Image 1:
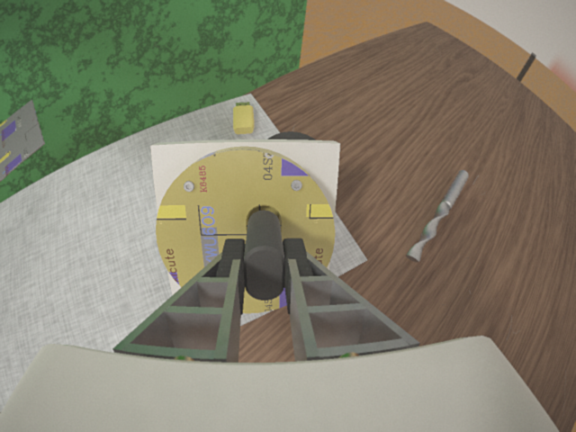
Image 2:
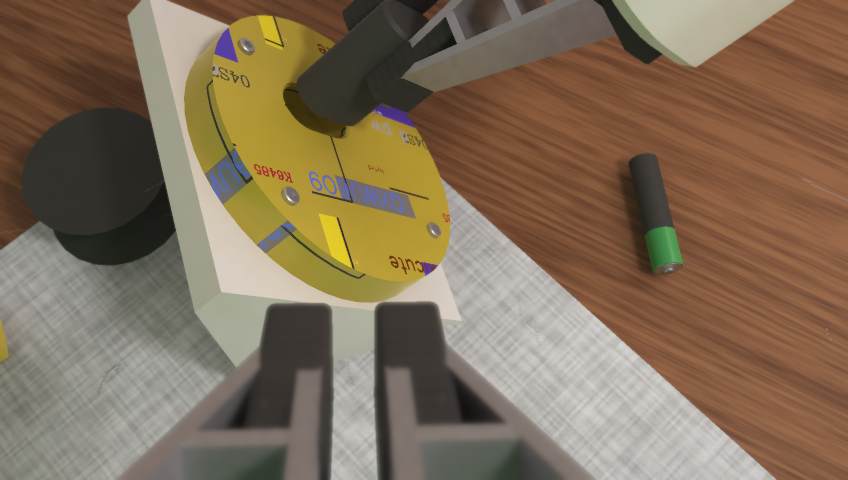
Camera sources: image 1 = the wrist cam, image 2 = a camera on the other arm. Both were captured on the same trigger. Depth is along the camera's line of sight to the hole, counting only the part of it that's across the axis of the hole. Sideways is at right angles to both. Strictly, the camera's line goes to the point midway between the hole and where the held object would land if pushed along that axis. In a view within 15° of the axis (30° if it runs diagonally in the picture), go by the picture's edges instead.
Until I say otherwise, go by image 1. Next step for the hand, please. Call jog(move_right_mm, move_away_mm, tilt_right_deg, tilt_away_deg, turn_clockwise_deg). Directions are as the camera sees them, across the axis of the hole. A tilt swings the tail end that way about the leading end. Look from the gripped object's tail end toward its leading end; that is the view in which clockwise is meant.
jog(0.0, 0.2, 0, 0, 0)
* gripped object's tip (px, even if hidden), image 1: (263, 233)
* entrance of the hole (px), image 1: (263, 230)
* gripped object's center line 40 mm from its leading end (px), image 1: (264, 276)
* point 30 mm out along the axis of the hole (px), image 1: (264, 258)
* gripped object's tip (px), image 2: (325, 102)
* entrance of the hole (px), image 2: (317, 110)
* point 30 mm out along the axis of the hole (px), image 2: (382, 54)
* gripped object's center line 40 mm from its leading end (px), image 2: (416, 25)
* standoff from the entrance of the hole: 4 mm
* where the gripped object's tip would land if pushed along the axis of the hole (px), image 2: (316, 110)
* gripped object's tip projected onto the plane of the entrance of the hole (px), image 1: (263, 229)
